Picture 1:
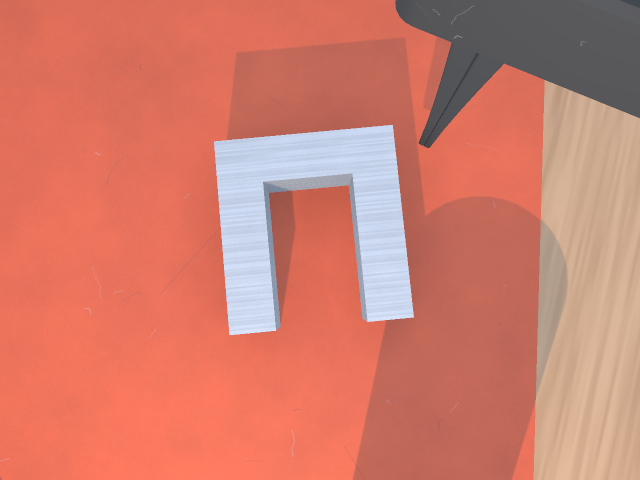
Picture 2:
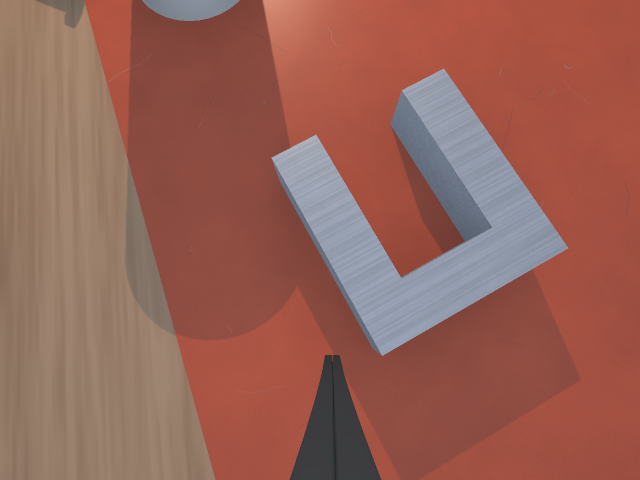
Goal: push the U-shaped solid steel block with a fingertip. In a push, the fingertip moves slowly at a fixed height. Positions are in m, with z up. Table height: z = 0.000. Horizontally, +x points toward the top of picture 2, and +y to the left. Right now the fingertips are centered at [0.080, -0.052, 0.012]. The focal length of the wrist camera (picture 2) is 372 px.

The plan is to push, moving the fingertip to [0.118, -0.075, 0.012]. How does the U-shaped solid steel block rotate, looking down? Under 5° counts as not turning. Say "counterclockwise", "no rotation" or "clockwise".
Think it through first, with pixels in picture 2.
The push goes from [332, 365] to [380, 278].
In picture 2, it goes mostly up.
The center of mass is at [415, 223].
The push's line passes through the center of mass.
Pushing up, through the center of mass, slides it with almost no turn.
Answer: no rotation

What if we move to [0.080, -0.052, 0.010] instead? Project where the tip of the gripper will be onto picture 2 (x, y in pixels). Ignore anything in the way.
[332, 364]

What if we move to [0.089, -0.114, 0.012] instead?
[472, 344]

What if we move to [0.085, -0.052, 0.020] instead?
[332, 354]

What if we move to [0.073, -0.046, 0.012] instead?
[317, 382]

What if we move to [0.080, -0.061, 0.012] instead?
[352, 365]

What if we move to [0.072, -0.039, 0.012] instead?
[302, 383]
